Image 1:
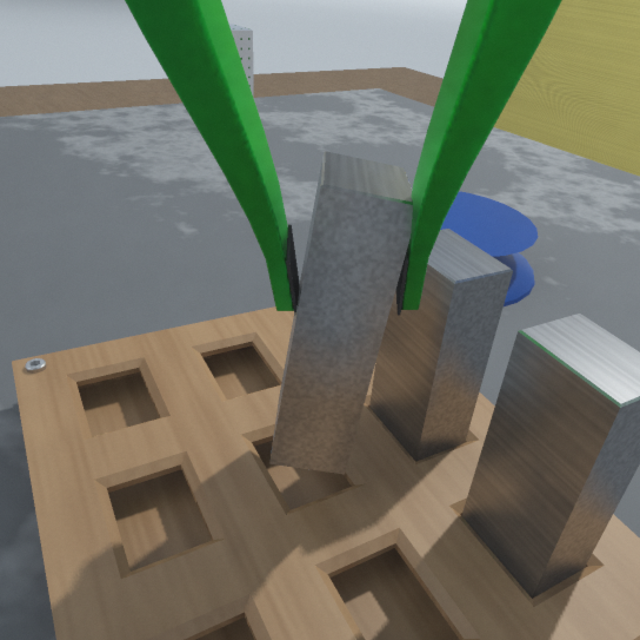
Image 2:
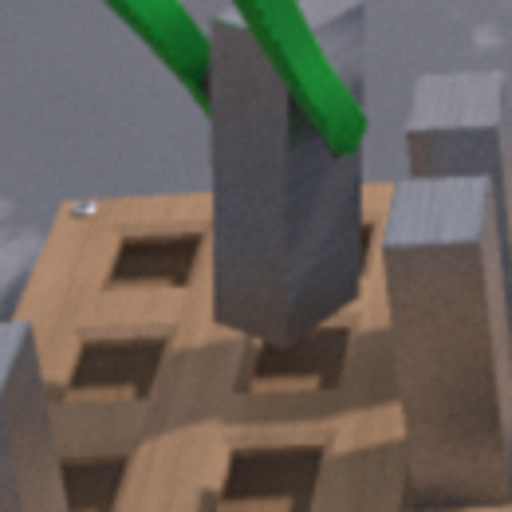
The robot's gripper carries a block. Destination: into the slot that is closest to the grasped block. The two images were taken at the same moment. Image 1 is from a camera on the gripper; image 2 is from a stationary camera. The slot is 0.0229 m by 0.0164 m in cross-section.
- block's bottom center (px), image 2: (287,311)
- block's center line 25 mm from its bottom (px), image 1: (330,341)
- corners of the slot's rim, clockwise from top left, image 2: (261,323), (350,318), (335,383), (243,387)
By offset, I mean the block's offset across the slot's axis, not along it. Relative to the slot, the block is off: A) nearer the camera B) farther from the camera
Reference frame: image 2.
A
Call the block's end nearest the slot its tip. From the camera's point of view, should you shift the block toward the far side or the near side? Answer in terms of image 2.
The far side
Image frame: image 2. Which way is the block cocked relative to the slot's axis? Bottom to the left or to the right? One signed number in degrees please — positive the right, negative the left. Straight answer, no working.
-7
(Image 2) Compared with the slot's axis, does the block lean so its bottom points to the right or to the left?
left
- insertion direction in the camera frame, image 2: [0.07, 0.89, 0.45]
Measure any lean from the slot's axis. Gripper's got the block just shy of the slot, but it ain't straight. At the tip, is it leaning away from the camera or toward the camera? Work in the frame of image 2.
Away
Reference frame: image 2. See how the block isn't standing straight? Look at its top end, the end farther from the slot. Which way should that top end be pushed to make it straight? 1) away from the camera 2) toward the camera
1
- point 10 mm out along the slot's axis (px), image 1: (303,427)
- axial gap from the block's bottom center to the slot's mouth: 10.4 mm
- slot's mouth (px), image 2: (298,352)
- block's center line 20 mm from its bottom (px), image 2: (287,212)
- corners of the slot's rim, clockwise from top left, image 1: (251,437), (311,418), (355,480), (290,505)
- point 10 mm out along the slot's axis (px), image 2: (291,304)
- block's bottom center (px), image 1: (309,435)
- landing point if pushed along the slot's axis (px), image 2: (294,361)
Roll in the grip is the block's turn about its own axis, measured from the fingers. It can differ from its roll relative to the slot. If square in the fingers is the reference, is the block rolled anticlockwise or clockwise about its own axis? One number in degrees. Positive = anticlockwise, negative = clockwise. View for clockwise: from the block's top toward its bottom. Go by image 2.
1
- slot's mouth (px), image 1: (301,458)
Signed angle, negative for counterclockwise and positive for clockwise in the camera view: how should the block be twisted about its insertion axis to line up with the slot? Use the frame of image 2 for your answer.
-29°
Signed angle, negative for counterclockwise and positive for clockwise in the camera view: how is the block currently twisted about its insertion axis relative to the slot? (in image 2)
29°
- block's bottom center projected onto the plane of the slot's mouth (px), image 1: (307,467)
